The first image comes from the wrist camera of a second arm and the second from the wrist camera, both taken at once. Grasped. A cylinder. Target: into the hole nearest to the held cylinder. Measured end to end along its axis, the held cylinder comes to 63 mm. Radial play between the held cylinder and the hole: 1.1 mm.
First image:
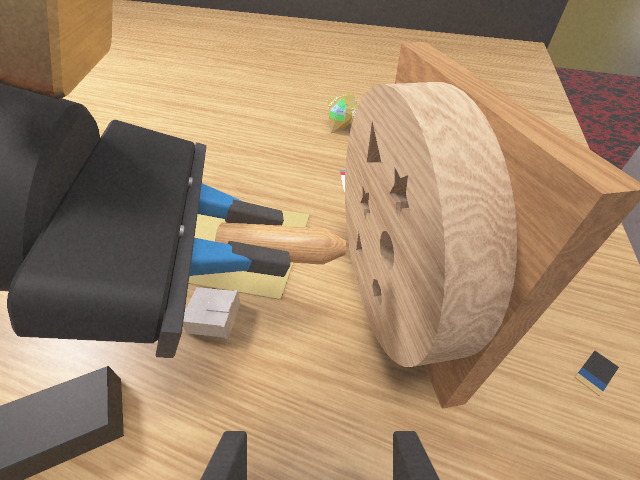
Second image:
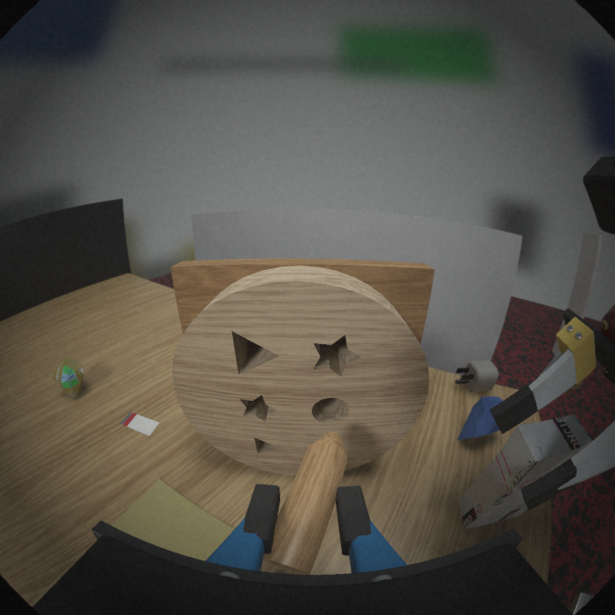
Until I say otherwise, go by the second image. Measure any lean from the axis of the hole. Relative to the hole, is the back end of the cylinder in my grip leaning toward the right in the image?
No
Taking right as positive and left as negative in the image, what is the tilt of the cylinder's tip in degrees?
17°
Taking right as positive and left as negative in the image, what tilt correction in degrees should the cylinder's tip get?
-17°
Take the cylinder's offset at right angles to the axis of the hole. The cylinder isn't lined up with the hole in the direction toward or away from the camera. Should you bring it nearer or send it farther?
Farther
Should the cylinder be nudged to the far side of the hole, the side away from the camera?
Yes
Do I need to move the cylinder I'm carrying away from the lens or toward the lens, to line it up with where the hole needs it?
I need to move it away from the lens.
